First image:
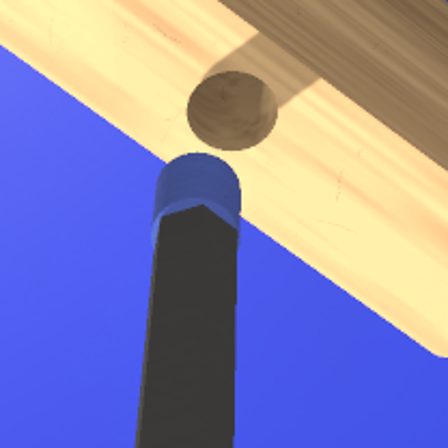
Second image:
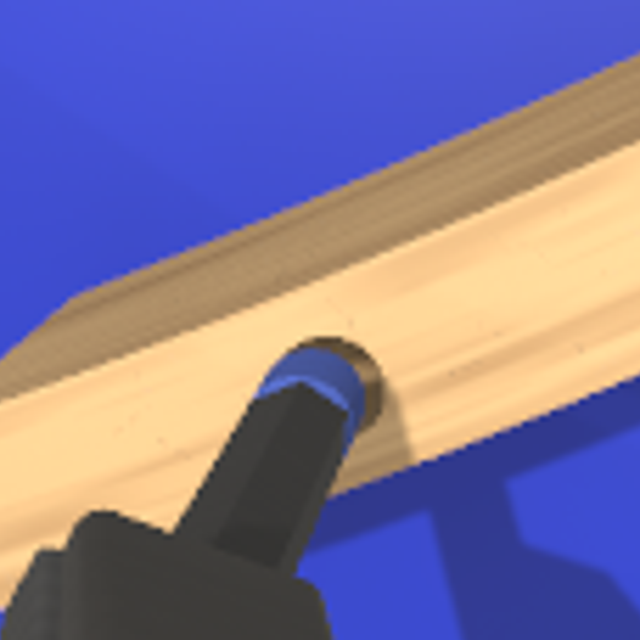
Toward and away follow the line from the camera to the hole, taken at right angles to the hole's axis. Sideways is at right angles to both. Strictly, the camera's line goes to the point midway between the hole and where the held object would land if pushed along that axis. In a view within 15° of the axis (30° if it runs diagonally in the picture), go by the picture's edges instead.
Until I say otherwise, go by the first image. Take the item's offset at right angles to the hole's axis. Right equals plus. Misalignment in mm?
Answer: -5 mm

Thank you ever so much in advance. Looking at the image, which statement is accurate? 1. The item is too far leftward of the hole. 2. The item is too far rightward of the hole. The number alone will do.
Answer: 1

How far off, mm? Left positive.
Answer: 5 mm

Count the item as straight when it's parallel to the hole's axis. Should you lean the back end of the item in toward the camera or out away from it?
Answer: away

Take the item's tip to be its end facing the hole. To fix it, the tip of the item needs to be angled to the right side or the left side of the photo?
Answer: It needs to be angled to the left side.

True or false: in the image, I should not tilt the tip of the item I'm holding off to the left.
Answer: False
